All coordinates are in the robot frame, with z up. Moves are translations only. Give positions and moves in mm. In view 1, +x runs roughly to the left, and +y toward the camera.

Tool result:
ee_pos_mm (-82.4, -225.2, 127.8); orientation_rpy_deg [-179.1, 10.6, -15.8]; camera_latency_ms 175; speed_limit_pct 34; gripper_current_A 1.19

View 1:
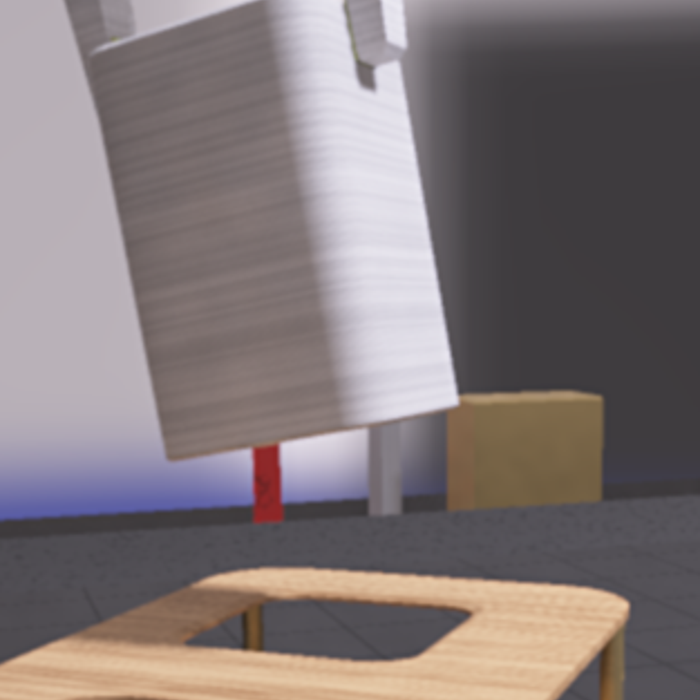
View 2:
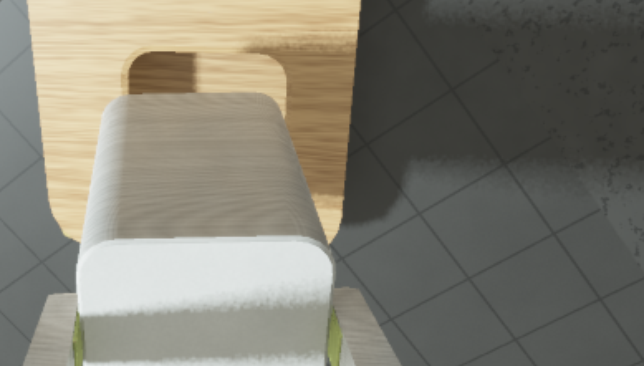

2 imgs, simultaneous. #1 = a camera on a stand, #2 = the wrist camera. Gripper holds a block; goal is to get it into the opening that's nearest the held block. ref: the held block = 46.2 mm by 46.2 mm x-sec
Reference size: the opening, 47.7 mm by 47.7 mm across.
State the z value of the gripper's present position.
127.8
